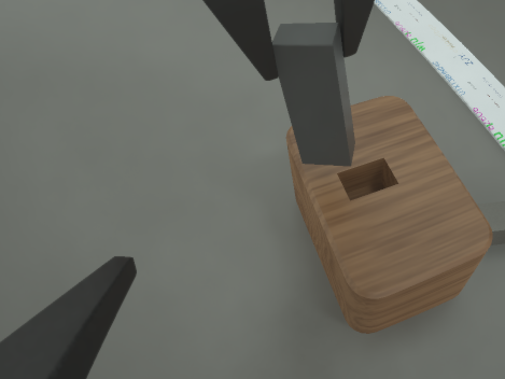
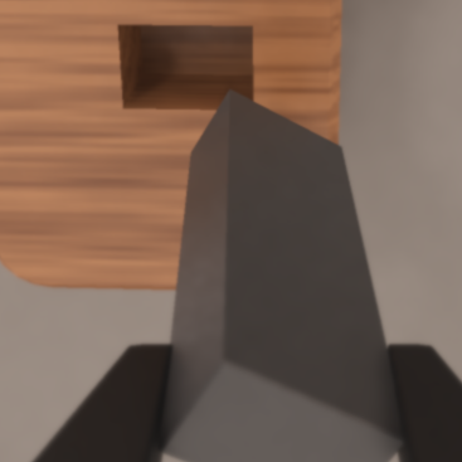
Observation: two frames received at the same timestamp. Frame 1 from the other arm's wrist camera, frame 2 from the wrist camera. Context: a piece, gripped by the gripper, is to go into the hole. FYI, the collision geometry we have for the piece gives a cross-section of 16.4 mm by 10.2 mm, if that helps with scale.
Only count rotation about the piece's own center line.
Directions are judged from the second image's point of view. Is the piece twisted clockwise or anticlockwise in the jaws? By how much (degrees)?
31° clockwise
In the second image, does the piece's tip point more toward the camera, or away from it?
Away
